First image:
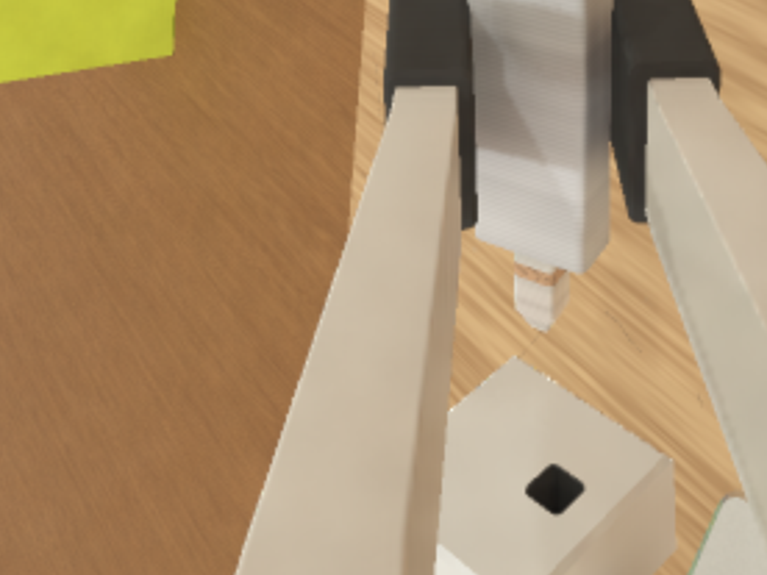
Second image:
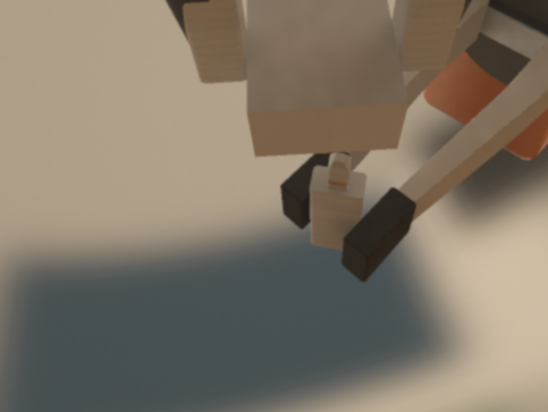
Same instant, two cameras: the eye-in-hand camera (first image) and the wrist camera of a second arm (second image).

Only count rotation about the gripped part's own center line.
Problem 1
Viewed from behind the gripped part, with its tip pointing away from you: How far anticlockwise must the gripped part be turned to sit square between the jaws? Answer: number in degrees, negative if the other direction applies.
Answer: 32

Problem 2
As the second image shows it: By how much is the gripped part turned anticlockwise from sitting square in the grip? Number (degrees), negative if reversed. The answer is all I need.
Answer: 32

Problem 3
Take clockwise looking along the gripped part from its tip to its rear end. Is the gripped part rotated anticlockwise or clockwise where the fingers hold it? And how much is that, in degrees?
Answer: 32 degrees anticlockwise

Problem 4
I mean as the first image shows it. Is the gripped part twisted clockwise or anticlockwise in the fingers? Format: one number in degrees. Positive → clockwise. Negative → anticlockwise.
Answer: 32
